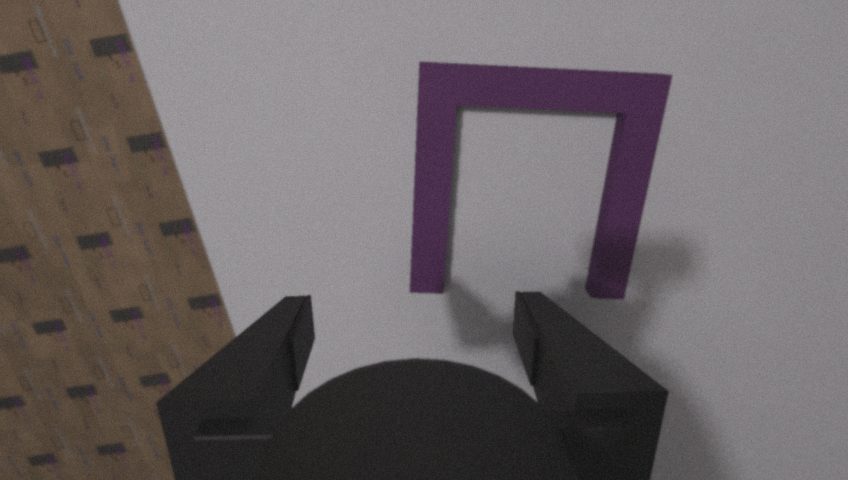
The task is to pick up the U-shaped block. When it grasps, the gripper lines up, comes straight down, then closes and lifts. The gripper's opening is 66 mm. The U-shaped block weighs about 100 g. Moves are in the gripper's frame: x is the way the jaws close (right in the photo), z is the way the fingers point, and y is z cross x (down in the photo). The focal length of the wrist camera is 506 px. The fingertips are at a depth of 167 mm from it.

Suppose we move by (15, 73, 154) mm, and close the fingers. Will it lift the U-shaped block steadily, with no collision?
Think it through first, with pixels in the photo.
Open fingertips: (386, 294) and (485, 292)
Their height above the table: 7 mm
Way in: clear.
The fingers overlap it by 7 mm from their tips.
Width at the pads: 21 mm
Once gripped, the pads press on it head-on.
Weight: about 100 g
Center of mass: (532, 164), 104 mm horizontally from the middle of where it's gripped
The pads can hold that.
Answer: Yes
